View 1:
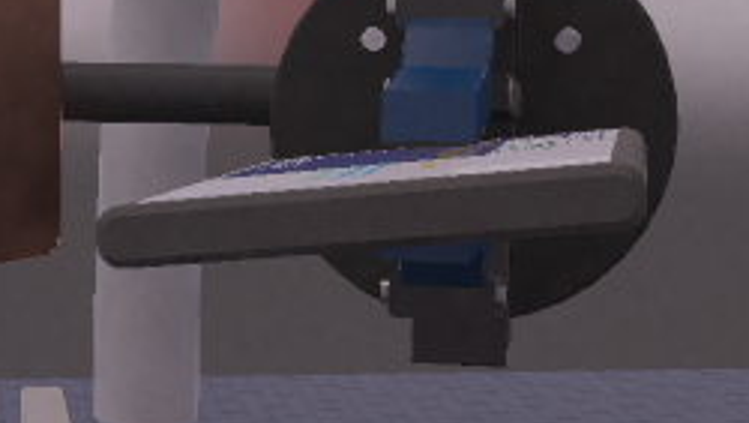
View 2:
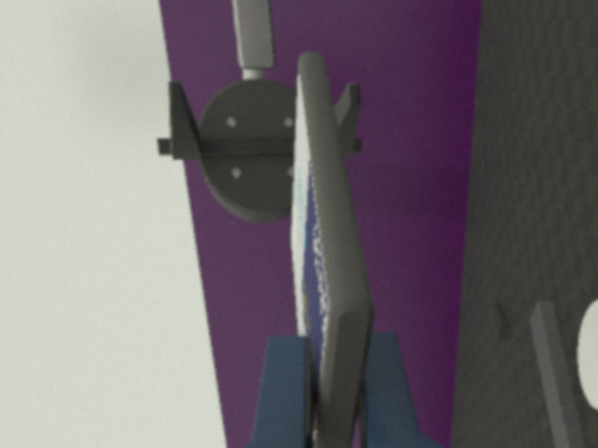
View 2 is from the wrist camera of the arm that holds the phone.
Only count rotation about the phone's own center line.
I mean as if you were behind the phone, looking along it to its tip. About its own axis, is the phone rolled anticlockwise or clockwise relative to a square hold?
clockwise
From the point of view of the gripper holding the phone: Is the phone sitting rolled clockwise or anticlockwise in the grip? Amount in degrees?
7° clockwise
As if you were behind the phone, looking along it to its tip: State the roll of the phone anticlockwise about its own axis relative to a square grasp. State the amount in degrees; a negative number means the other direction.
-7
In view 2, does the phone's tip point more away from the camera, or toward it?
away
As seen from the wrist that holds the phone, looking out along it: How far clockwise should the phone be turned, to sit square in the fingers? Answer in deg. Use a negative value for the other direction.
-7
